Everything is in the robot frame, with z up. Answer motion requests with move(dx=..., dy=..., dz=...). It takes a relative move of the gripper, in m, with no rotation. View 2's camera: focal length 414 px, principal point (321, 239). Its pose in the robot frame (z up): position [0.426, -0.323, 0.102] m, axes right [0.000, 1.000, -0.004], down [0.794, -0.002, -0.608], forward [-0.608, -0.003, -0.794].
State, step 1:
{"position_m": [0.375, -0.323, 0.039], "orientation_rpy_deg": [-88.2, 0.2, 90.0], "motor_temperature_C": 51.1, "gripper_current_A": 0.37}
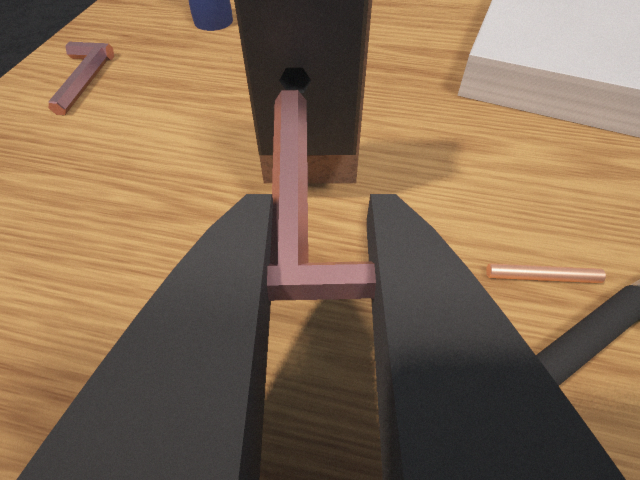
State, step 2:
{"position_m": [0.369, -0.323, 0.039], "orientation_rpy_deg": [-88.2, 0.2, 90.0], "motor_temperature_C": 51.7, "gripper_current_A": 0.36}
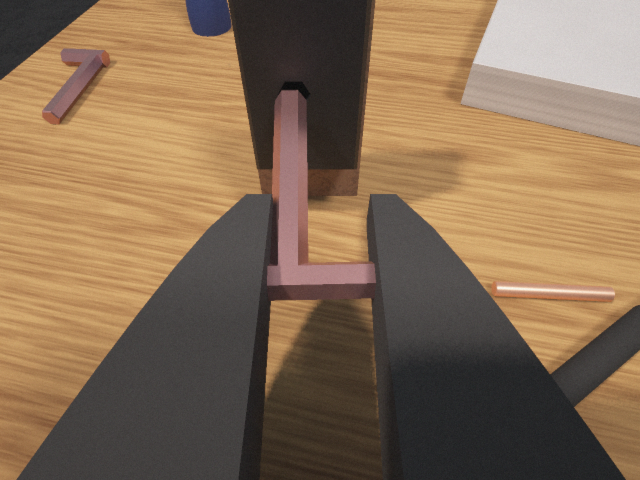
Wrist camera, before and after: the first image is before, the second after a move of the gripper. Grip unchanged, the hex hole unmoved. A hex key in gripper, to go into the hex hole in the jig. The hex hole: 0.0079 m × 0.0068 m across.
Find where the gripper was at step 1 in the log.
[0.375, -0.323, 0.039]
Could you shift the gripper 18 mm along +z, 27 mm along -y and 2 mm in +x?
move(dx=0.002, dy=-0.027, dz=0.018)
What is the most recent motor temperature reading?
51.7 C
